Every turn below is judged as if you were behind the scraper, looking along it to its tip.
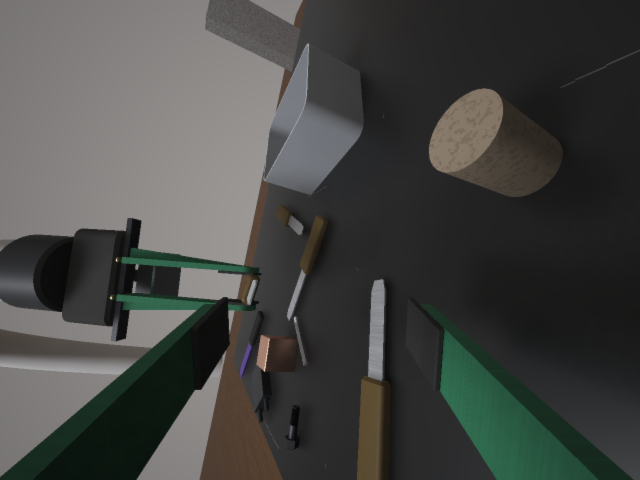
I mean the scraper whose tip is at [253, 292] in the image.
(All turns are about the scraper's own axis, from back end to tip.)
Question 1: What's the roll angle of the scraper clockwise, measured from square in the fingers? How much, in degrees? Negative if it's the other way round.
-13
